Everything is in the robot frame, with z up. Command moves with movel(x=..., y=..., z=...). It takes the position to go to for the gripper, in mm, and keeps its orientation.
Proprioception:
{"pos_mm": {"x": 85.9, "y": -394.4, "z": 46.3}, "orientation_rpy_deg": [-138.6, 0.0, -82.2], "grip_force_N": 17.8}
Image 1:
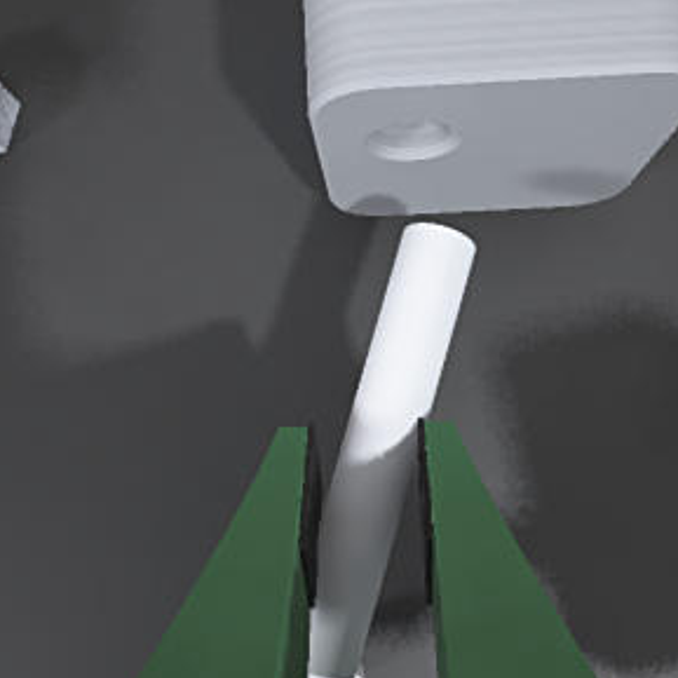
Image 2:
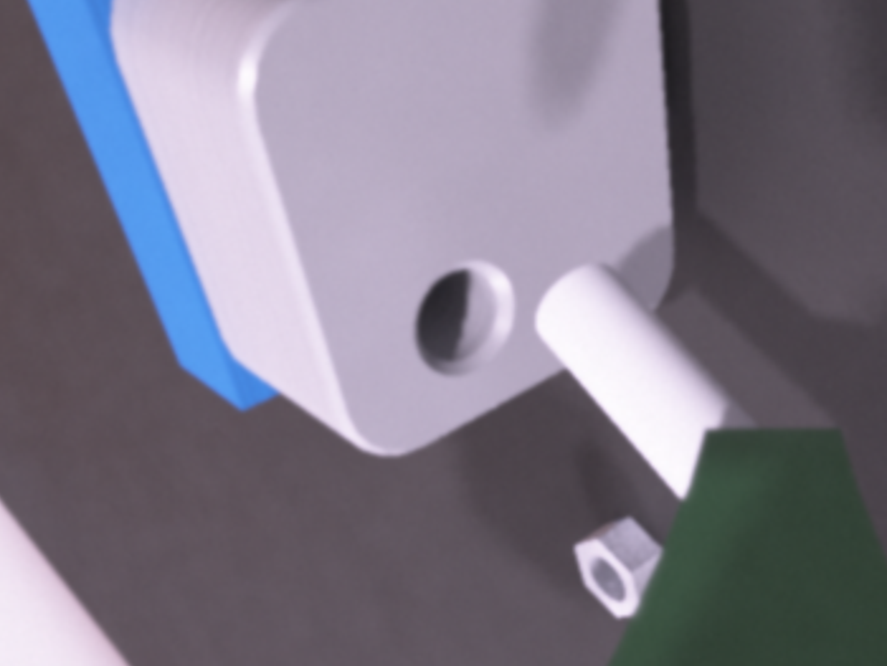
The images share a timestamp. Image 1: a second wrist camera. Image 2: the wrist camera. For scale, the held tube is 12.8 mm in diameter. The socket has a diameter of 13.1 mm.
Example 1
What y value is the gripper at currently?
-394.4
